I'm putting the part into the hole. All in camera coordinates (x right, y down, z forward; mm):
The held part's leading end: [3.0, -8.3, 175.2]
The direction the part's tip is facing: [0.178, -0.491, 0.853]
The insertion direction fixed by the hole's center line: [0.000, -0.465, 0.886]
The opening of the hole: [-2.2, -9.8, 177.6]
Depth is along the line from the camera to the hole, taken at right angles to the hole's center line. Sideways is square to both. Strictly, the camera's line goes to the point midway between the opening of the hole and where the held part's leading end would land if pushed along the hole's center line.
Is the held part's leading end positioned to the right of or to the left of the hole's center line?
right
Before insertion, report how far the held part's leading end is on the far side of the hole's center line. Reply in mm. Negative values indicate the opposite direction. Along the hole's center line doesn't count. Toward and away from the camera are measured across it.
0.2
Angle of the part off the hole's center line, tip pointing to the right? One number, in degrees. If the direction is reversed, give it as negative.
10
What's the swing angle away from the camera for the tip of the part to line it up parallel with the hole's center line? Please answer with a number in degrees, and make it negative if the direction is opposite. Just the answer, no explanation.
2
